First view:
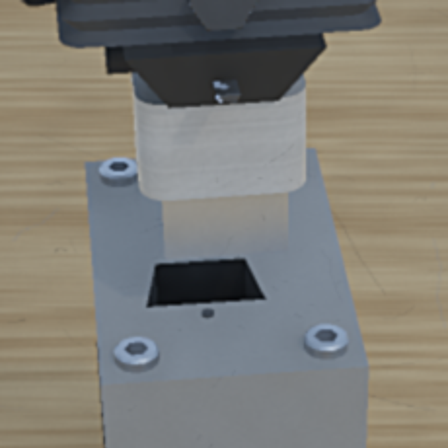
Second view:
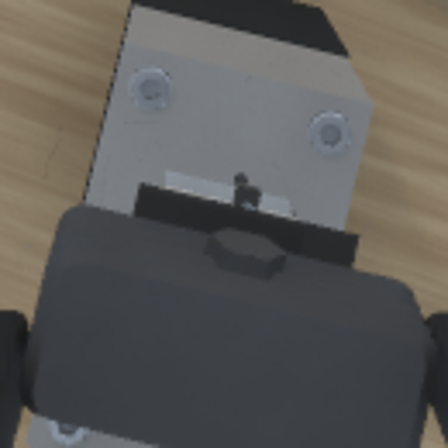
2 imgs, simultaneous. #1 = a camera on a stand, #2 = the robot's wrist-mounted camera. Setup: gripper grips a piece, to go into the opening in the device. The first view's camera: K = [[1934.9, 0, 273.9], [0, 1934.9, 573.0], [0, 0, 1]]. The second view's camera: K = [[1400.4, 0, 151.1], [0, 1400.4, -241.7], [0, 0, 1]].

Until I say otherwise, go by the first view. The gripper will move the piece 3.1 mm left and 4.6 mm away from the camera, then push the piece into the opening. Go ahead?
Yes. It's already straight, so go ahead.
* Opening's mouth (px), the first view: [203, 281]
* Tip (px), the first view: [222, 236]
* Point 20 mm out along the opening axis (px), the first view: [199, 165]
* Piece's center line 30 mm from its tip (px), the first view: [217, 46]
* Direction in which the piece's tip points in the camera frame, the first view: [0.01, 0.74, 0.67]
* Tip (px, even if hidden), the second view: [217, 223]
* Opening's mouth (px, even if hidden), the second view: [227, 236]
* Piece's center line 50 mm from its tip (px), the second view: [227, 370]
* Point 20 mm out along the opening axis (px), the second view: [231, 283]
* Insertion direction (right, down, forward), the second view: [0.03, 0.02, 1.00]
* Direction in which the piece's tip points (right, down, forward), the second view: [0.03, 0.02, 1.00]
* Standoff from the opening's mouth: 10.9 mm
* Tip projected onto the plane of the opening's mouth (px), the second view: [216, 200]
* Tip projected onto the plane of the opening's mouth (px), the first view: [224, 298]
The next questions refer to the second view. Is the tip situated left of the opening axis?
Yes
